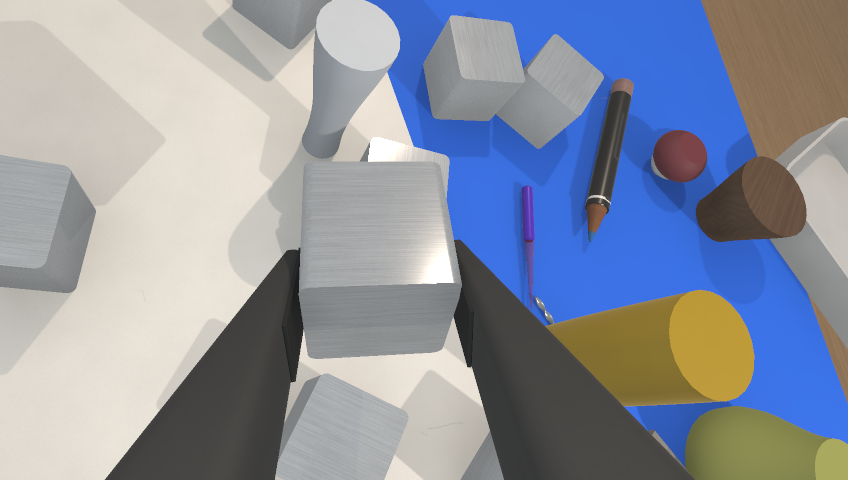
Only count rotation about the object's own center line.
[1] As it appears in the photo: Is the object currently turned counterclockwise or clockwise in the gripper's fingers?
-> clockwise
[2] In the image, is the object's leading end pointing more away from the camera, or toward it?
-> away
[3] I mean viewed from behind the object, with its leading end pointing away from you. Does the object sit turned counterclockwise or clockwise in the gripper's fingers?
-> clockwise
